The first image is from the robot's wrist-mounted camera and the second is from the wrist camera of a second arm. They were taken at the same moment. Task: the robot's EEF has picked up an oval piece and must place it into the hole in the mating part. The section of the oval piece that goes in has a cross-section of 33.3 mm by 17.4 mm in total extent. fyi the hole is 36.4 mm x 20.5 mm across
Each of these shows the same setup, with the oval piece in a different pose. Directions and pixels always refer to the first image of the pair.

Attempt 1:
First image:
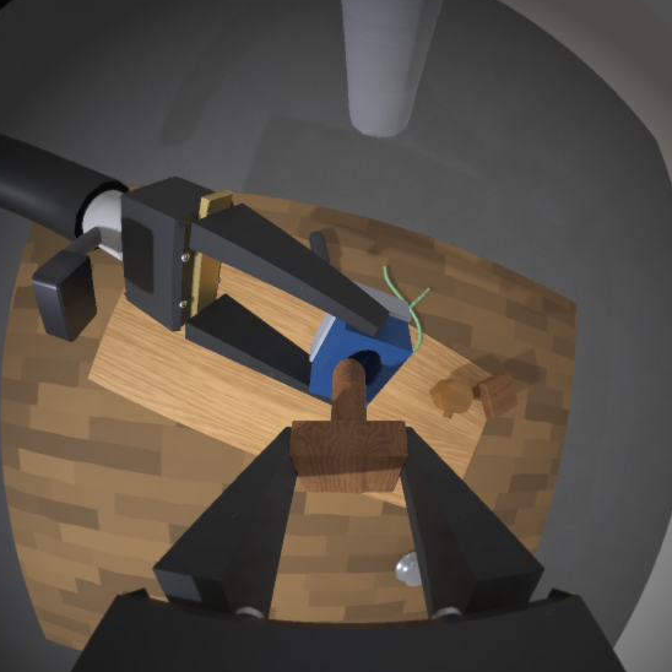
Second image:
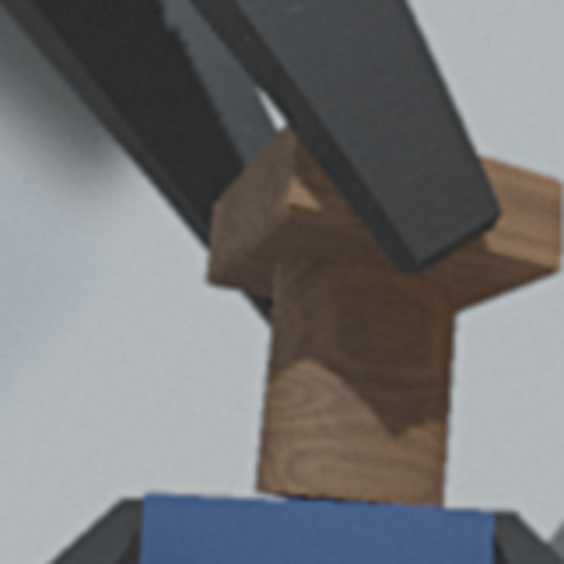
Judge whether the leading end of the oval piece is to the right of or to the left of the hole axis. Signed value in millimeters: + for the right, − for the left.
-4.5

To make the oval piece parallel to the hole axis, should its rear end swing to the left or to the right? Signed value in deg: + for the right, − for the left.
0

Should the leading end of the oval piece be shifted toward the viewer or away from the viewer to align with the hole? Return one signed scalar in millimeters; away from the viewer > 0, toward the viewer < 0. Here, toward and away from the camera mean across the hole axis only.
-3.3

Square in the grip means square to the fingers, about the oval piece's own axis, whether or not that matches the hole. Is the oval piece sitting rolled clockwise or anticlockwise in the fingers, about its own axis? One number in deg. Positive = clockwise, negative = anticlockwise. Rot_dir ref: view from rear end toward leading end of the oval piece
0

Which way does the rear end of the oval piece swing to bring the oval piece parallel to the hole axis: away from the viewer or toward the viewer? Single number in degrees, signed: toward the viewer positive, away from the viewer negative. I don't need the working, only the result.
2
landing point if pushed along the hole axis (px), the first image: (349, 377)
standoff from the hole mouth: 0.8 mm

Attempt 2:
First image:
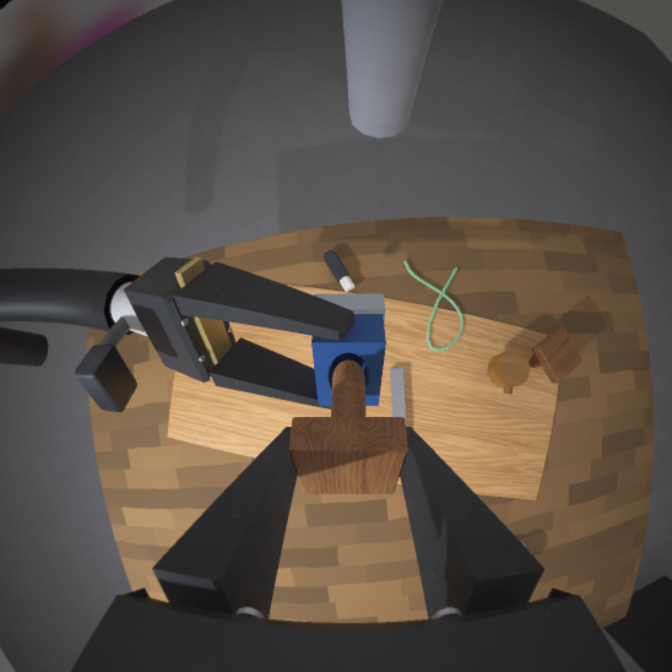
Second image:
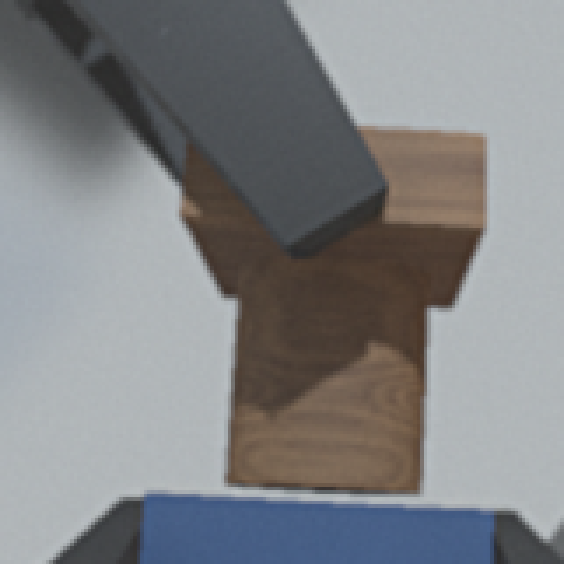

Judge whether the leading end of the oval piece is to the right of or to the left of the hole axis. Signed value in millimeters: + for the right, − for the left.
0.0

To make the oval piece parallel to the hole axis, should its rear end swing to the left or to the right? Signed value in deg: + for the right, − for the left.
0

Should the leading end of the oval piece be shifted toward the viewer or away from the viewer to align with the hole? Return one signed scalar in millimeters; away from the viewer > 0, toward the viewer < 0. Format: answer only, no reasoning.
0.0

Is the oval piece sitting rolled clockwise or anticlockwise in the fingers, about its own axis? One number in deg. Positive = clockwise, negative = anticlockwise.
0

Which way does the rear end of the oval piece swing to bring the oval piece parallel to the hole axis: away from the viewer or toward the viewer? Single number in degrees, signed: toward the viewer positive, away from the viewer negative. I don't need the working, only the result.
0
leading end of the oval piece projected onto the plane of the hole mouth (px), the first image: (348, 377)
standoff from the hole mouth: 2.7 mm

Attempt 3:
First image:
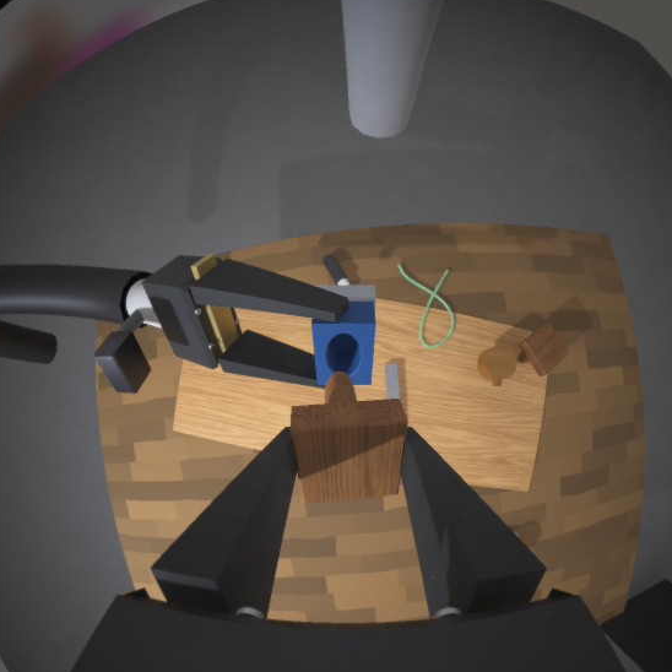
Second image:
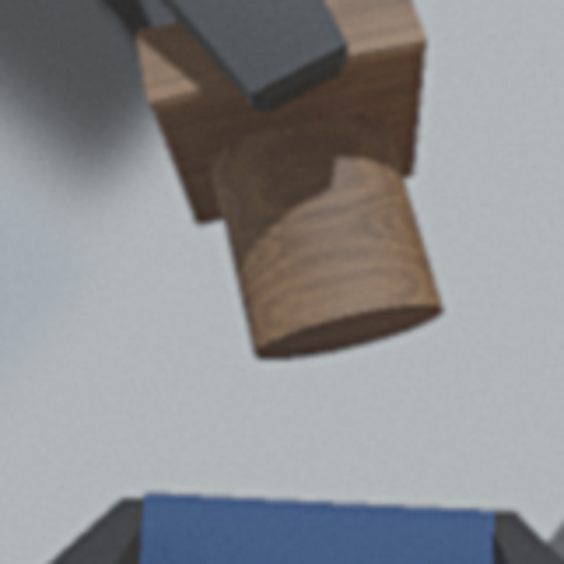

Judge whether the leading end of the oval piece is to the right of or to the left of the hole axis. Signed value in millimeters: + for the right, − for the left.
-2.0

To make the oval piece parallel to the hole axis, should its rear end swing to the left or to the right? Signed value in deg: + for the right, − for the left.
-6

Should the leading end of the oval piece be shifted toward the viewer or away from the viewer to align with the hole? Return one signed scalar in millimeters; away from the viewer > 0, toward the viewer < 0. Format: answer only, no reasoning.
-3.2

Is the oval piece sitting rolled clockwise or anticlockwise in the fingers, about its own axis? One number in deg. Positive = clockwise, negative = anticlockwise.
-1

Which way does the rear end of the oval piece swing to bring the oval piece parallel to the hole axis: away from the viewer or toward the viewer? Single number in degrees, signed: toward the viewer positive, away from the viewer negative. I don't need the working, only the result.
-17
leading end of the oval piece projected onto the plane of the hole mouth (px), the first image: (340, 360)
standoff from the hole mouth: 29.3 mm

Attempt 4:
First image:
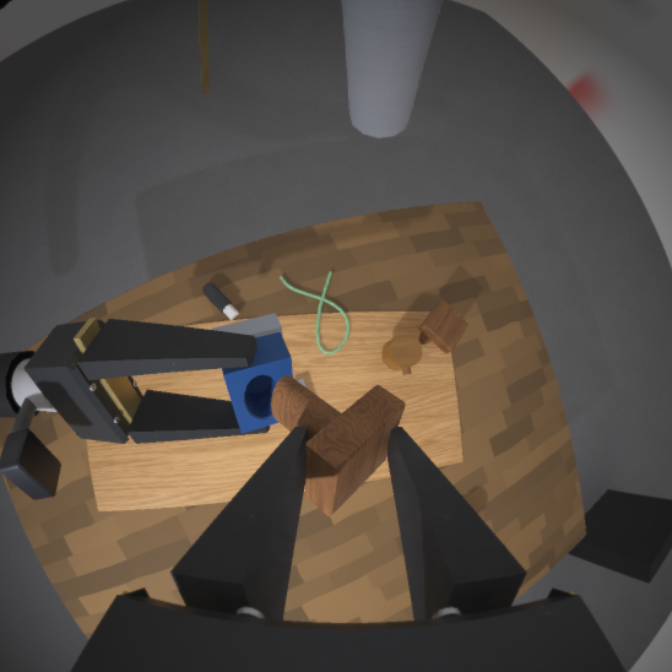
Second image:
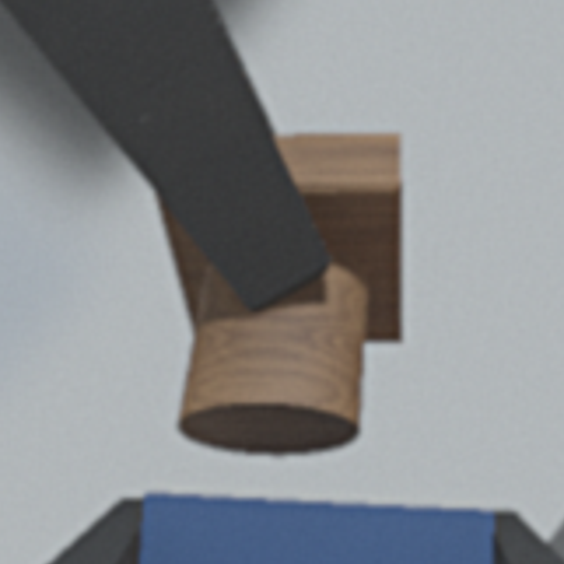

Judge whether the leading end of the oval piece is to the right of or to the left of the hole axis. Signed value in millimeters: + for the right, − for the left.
10.3

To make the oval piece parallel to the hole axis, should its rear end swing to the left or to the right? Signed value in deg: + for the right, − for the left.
-26

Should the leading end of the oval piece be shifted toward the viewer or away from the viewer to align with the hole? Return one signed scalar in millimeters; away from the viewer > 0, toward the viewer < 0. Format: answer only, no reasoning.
9.7

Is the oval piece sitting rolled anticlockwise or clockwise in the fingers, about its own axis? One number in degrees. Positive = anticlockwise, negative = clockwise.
-10

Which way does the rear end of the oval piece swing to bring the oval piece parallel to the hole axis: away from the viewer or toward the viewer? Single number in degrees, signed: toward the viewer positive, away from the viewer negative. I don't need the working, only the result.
3
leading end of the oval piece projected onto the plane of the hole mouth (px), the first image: (277, 381)
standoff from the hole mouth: 13.5 mm

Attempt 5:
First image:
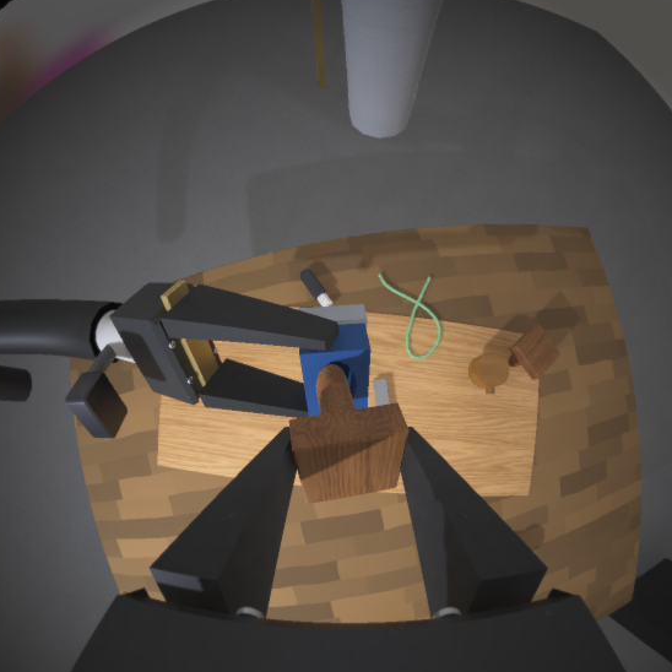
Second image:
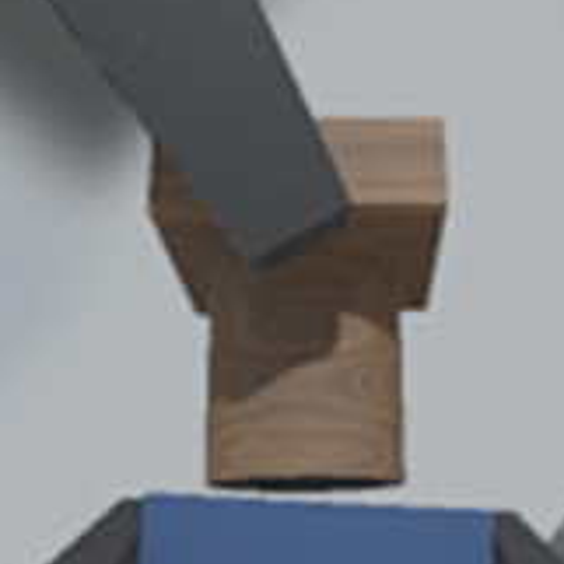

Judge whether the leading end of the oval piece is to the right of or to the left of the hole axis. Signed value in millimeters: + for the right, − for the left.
-2.8

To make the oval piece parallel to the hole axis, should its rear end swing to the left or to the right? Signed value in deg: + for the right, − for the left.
-6

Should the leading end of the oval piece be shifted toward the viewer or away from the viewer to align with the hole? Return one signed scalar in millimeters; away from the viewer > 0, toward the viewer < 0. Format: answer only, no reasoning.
3.0

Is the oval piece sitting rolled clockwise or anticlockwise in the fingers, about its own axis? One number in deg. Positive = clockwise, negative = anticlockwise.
-1

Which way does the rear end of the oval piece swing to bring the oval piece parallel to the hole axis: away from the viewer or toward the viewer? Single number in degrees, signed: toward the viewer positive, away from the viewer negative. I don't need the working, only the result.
-3
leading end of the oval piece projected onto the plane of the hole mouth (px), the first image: (331, 383)
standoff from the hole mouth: 3.3 mm

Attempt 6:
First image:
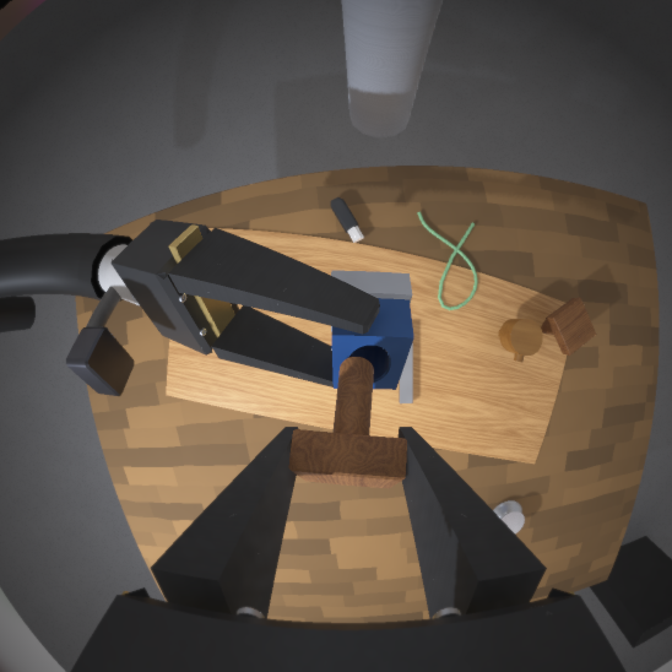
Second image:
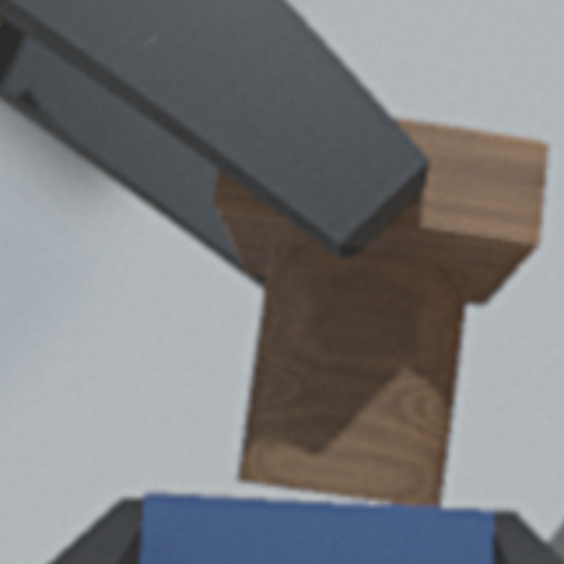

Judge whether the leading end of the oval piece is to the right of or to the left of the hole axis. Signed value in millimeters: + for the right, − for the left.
-6.1

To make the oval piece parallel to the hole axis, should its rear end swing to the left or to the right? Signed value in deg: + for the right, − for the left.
5

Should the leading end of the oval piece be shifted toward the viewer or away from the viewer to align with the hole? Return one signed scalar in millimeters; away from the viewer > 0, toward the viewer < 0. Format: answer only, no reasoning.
-2.4

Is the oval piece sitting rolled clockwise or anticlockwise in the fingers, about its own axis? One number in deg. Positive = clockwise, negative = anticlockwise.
0

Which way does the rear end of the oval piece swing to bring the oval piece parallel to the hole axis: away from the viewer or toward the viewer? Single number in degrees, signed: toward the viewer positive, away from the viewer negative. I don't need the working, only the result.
5
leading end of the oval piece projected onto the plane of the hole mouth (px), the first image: (356, 368)
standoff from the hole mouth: 1.7 mm
